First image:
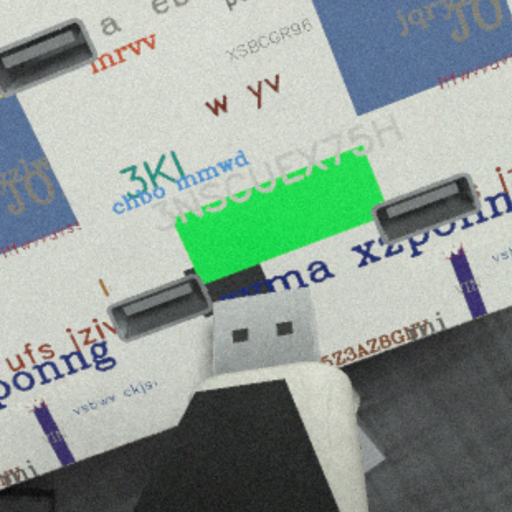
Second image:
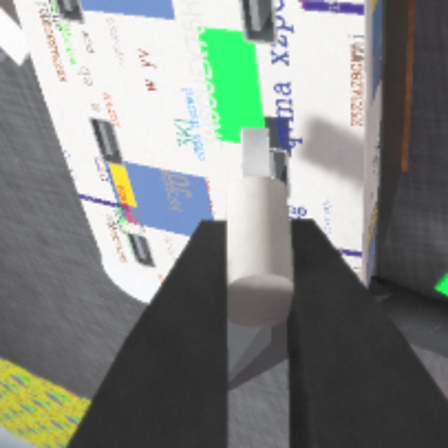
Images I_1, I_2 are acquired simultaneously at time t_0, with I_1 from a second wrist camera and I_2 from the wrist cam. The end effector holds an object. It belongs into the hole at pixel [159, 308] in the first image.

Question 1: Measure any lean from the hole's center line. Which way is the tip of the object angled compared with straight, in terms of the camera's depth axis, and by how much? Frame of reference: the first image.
Toward the camera, 21°
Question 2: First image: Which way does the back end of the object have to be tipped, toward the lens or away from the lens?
Toward the lens
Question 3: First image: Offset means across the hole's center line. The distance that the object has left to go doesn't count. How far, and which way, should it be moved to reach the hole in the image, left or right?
13.4 mm left
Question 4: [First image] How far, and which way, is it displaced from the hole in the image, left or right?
13.4 mm right
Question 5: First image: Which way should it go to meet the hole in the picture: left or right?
Left
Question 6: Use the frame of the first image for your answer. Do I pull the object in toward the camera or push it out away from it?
Push it out away from the camera, 5.6 mm.
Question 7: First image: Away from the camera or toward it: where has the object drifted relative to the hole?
Toward it
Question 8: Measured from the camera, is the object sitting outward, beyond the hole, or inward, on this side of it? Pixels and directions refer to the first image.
Inward
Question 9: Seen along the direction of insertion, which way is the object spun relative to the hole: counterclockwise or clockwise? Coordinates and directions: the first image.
It's spun clockwise.
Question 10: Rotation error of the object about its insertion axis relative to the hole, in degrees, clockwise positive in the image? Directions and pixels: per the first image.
+8
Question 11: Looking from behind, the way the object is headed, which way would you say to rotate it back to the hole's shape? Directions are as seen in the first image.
Counterclockwise.
